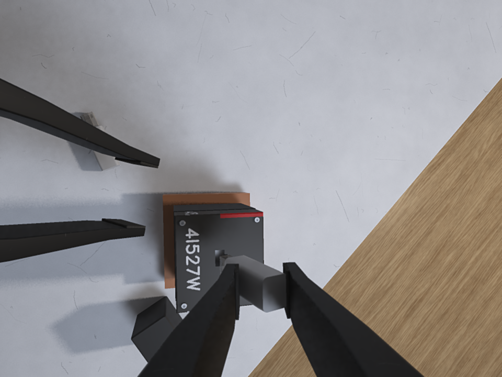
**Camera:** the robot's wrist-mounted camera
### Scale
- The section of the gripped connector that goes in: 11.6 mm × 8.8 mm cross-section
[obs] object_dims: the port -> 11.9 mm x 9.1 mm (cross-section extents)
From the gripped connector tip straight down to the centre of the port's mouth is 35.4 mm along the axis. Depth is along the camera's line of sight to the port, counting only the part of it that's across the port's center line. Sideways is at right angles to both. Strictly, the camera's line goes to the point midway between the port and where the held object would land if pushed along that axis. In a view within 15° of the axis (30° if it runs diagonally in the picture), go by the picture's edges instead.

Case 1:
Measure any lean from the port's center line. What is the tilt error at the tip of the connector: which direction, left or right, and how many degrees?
Left, 14°

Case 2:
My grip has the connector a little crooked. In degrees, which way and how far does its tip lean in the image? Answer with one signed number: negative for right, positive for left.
14°

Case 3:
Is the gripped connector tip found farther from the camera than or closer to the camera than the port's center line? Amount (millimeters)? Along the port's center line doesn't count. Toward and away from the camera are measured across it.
5.0 mm closer

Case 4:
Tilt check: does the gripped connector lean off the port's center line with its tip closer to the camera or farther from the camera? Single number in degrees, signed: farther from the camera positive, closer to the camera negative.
-9

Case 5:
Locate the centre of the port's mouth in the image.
[219, 258]

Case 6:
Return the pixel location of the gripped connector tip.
[224, 264]

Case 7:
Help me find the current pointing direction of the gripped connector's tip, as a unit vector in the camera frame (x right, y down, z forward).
[-0.50, -0.03, 0.87]

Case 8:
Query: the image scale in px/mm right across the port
1.4

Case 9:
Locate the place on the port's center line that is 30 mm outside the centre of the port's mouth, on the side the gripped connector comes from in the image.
[226, 269]

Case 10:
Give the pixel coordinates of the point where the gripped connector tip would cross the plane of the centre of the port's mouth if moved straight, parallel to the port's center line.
[217, 252]
